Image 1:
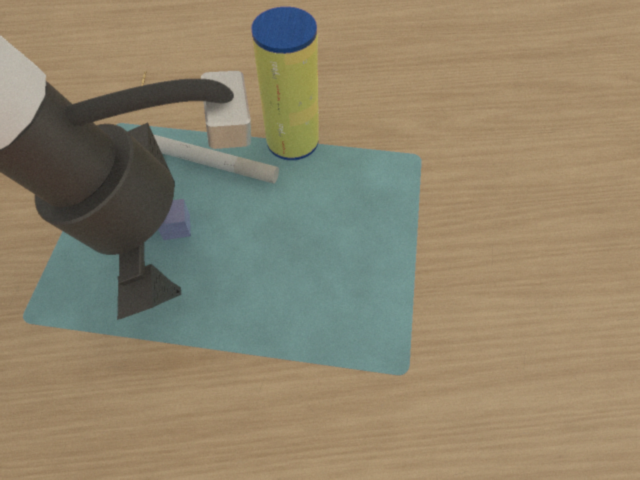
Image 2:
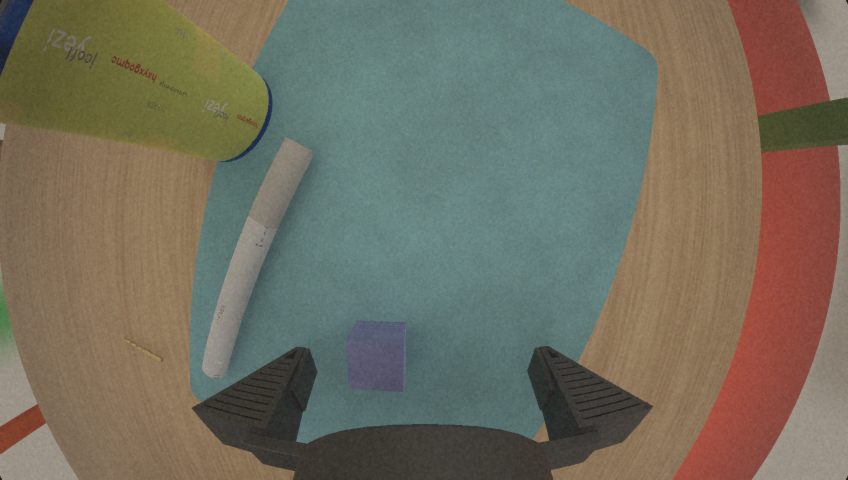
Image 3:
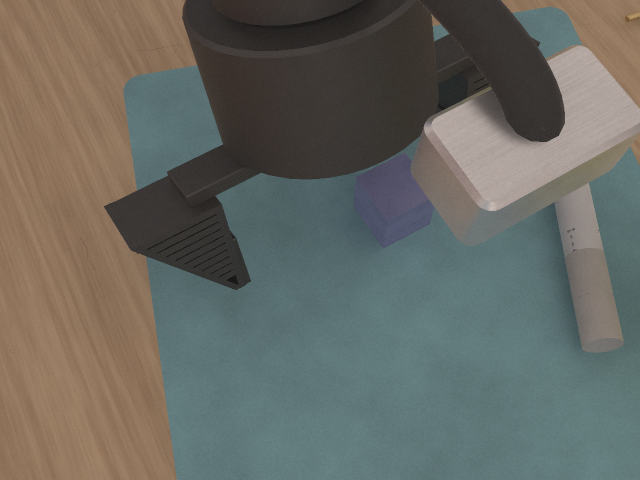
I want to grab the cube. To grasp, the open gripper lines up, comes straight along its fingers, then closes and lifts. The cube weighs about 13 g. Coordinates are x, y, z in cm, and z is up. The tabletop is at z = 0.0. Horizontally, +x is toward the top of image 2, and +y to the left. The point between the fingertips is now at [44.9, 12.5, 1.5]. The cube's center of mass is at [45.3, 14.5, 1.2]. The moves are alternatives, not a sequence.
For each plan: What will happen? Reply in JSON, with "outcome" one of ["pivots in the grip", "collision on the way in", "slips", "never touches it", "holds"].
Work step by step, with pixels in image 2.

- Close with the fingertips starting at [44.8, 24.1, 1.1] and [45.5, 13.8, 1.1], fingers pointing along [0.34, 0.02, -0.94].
Open fingertips: [214, 344] and [394, 350]
Their height above the table: 1.1 cm
Way in: a finger hits the cube at [403, 388].
Answer: {"outcome": "collision on the way in"}

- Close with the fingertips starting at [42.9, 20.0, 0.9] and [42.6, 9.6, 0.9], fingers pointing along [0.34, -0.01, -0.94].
Open fingertips: [283, 381] and [479, 395]
Their height above the table: 0.9 cm
Way in: clear.
Between the pads: nothing. They close 0.5 cm to the side of it.
Answer: {"outcome": "never touches it"}

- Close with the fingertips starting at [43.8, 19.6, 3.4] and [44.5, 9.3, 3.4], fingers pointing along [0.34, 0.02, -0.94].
Open fingertips: [265, 393] and [499, 391]
Their height above the table: 3.4 cm
Way in: clear.
Between the pads: nothing. They close 0.8 cm short of it.
Answer: {"outcome": "never touches it"}
